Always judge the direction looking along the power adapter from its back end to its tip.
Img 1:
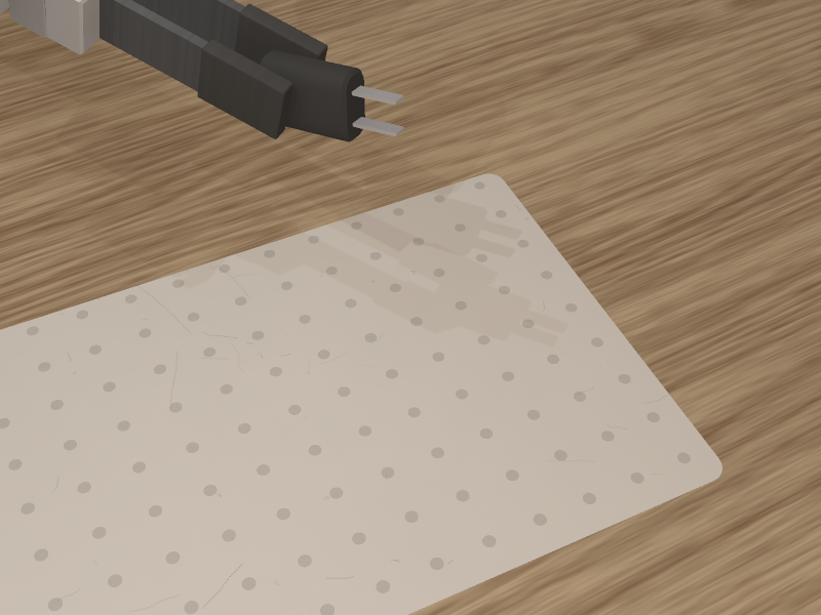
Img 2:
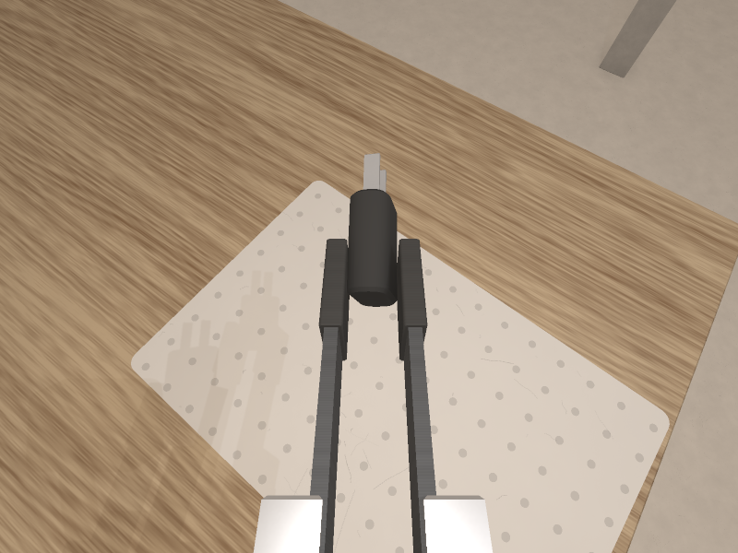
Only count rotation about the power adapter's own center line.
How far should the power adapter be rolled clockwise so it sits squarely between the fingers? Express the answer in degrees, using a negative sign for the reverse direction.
13

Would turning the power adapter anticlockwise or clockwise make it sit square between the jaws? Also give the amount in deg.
13 degrees clockwise

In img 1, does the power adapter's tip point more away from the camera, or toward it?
toward
